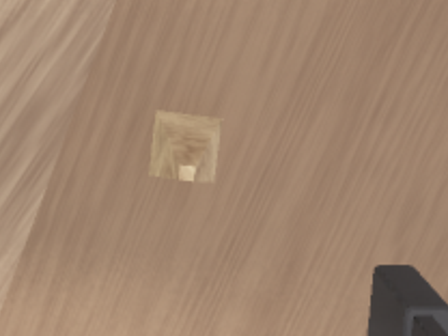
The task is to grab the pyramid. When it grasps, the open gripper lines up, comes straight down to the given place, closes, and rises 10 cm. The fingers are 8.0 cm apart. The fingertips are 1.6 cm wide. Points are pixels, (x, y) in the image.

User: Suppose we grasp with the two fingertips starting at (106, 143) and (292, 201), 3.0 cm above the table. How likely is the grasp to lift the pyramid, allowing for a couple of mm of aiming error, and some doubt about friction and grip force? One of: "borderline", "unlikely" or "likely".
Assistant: likely
